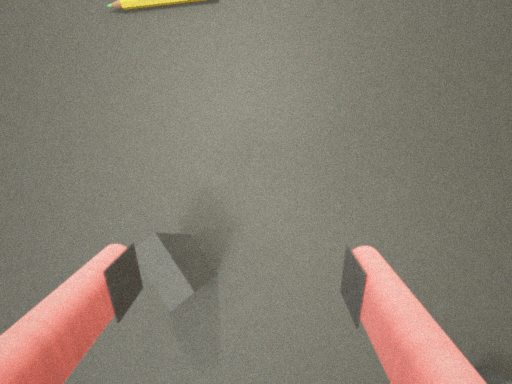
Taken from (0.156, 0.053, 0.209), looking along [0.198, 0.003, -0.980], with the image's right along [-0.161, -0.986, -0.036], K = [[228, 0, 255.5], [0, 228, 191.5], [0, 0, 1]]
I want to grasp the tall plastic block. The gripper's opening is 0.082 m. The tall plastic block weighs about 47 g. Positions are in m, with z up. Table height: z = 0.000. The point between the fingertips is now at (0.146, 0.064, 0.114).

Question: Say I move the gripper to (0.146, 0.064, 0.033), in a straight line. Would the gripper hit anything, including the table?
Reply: Yes
